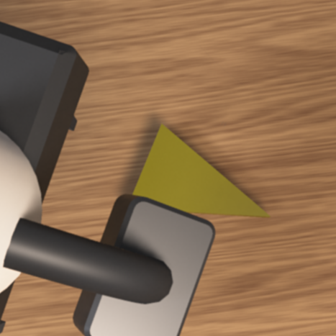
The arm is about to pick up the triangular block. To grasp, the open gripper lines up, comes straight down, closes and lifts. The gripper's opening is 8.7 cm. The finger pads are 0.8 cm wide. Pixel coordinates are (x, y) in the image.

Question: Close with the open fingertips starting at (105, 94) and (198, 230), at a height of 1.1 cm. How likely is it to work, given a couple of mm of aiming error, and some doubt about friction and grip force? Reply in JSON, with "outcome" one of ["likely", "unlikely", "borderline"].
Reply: {"outcome": "borderline"}
